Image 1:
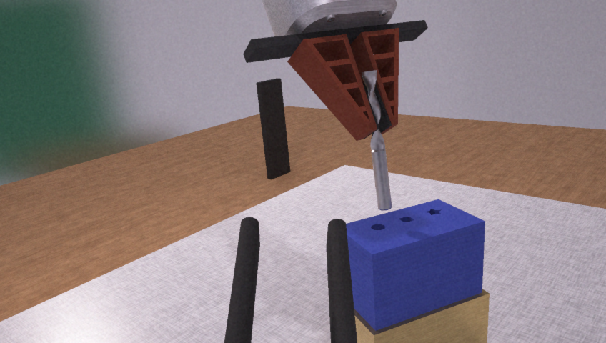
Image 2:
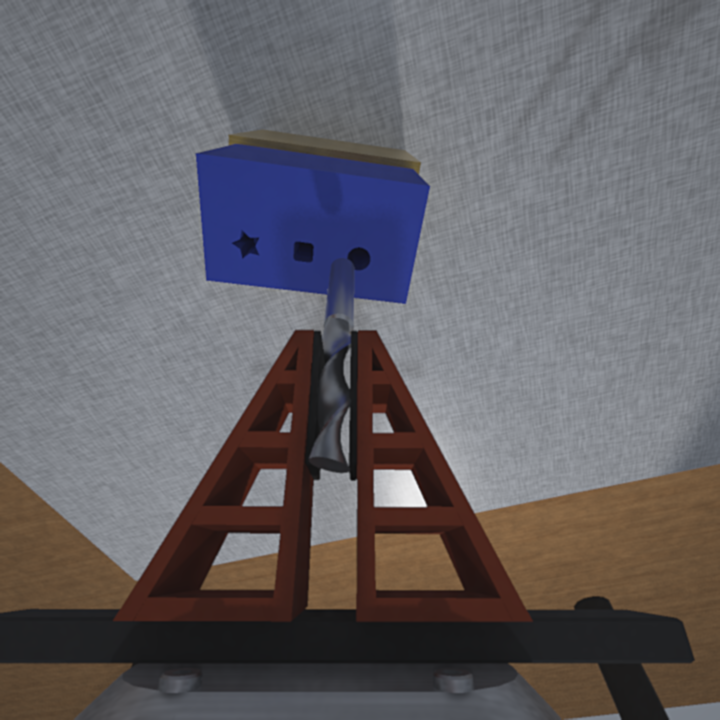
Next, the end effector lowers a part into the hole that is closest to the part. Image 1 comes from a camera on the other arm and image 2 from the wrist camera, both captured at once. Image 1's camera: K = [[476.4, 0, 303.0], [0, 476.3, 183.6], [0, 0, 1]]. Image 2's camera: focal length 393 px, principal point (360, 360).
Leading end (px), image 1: (385, 208)
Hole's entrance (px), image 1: (378, 227)
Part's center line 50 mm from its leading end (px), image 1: (374, 121)
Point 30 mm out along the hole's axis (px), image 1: (376, 177)
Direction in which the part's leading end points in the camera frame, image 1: [0.15, 0.96, 0.23]
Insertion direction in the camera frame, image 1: [0.09, 0.94, 0.33]
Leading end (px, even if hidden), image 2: (342, 268)
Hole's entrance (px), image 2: (358, 259)
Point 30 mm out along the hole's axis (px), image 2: (358, 292)
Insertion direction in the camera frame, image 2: [0.00, -0.53, 0.85]
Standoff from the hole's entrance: 10 mm
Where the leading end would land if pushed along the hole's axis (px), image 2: (343, 258)
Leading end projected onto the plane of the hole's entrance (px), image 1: (385, 224)
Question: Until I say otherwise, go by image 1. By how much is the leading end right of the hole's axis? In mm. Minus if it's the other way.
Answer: 4
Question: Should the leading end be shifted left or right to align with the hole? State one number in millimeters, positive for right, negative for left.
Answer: -4
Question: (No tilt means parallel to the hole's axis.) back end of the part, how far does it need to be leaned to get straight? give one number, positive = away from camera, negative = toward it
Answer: -5.5°
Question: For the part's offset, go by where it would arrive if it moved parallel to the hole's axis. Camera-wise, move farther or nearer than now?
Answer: Nearer
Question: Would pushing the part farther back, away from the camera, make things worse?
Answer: Yes
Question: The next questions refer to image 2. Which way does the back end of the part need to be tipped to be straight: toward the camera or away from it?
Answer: The back end needs to be tipped toward the camera.
